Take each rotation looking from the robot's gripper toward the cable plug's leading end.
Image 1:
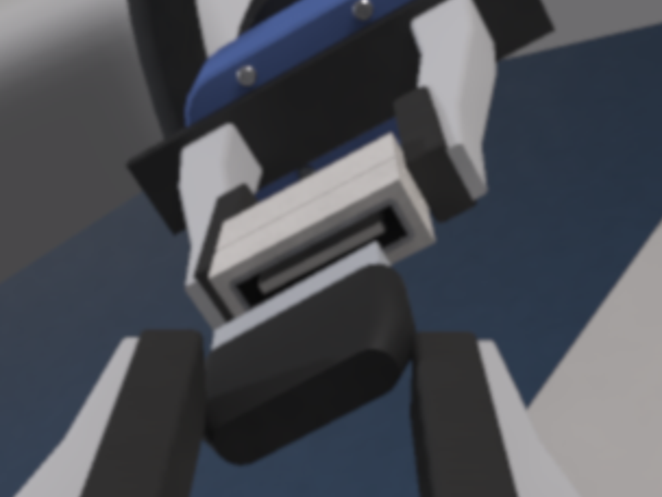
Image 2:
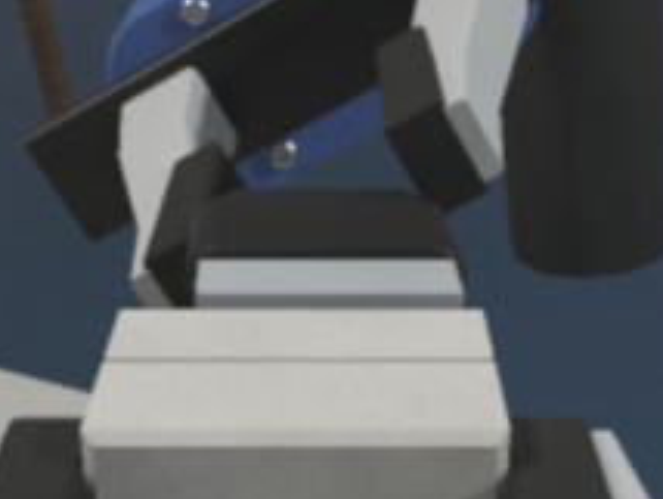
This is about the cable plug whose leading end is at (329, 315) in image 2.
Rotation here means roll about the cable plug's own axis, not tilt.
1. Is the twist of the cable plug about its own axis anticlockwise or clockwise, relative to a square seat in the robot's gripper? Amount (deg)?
anticlockwise, 31 deg

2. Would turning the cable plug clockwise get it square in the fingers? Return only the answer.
yes
